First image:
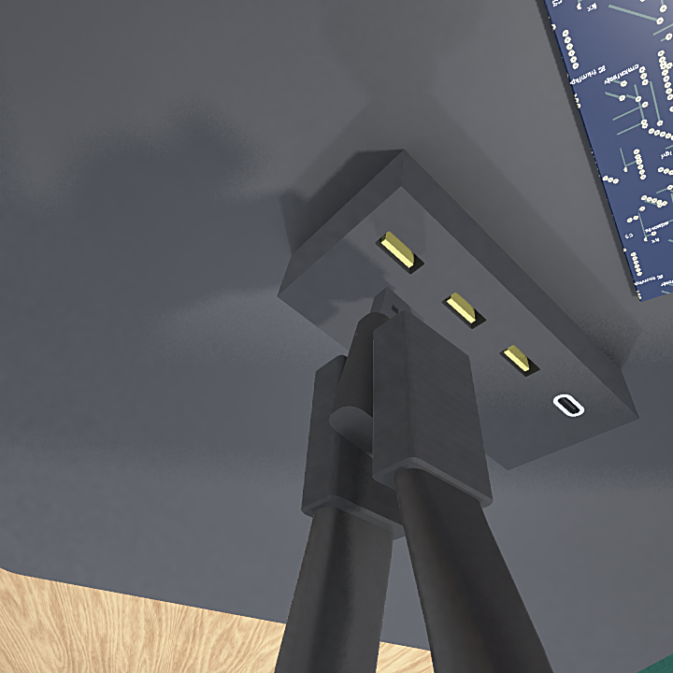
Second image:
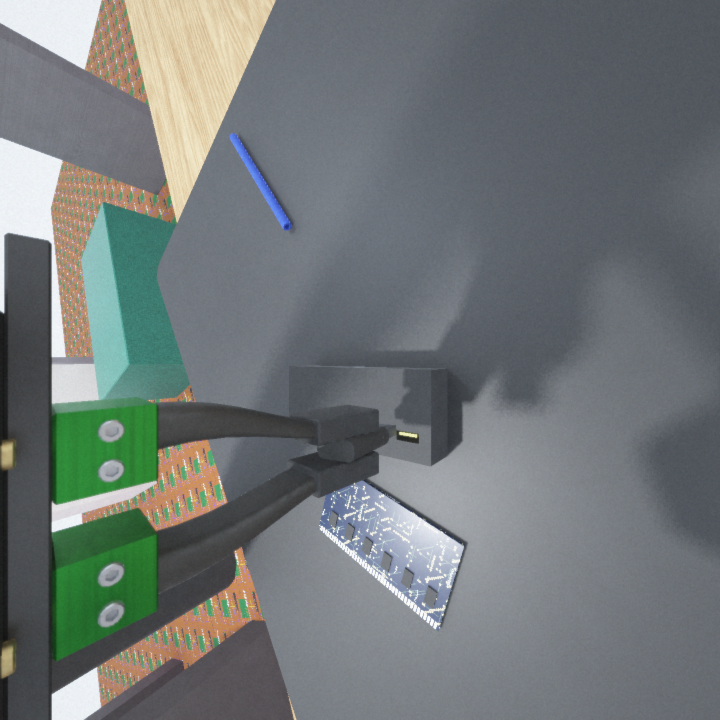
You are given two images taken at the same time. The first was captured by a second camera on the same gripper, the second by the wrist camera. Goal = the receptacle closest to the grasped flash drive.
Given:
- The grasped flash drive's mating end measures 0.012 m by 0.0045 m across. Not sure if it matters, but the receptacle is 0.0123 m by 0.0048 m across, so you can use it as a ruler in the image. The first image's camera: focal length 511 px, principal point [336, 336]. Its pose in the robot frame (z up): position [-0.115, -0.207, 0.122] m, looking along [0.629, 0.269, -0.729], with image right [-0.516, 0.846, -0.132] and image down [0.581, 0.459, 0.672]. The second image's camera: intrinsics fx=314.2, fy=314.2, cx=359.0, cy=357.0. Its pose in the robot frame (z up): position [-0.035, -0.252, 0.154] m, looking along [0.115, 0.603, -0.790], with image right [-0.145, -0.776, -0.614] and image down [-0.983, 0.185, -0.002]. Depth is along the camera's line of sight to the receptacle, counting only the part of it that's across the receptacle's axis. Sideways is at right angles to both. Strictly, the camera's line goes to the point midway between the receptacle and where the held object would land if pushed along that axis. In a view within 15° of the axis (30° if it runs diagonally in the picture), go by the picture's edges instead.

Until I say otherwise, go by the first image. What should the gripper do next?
Tilt the grasped flash drive's back end 5 deg right and 4 deg farther from the camera, pivoting on its tip. Turn it 3 deg clockwise, as seen from its back end. Shift the grasped flash drive 0.7 mm left and 7.5 mm closer to the camera. Then guide it straight in.
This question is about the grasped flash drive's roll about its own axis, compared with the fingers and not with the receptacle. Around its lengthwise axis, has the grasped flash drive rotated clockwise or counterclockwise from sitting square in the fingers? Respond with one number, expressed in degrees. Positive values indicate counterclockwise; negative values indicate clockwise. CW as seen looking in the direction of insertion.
3
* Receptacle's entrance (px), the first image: [400, 253]
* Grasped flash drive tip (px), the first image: [399, 307]
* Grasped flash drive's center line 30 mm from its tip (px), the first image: [380, 399]
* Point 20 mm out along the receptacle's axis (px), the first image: [396, 306]
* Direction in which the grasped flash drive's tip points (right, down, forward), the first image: [0.21, -0.61, 0.76]
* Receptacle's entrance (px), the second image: [407, 436]
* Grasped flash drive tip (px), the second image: [384, 429]
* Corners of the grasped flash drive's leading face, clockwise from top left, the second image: [373, 423], [396, 425], [396, 434], [373, 432]
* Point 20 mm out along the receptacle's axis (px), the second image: [384, 445]
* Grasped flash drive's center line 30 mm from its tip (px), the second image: [349, 443]
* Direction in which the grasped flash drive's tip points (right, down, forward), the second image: [0.52, 0.00, 0.85]
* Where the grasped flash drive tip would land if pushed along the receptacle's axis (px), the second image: [397, 425]
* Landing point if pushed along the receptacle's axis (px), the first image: [401, 279]
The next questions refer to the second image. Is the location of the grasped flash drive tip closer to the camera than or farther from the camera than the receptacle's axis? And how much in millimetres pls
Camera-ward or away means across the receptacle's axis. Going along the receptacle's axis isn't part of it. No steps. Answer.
Farther, 3.1 mm
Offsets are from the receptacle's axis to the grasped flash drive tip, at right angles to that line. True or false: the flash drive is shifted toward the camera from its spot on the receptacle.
False
